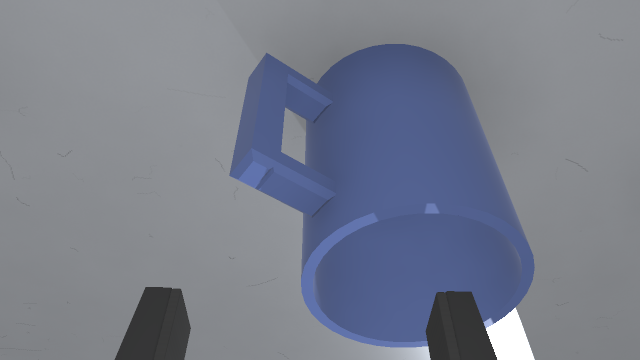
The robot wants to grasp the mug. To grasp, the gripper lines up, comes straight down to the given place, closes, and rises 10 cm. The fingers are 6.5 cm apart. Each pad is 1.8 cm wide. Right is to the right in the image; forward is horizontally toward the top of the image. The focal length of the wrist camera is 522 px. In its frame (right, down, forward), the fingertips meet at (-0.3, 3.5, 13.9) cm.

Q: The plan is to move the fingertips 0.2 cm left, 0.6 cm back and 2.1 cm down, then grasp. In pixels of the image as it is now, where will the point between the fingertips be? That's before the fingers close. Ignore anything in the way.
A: (304, 262)

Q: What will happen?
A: It's held firmly, and lifts cleanly.

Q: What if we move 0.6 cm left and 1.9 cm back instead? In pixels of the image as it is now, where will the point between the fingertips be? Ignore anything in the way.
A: (289, 347)

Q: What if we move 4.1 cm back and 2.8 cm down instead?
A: (311, 309)

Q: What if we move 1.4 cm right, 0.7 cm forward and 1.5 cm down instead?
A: (360, 250)
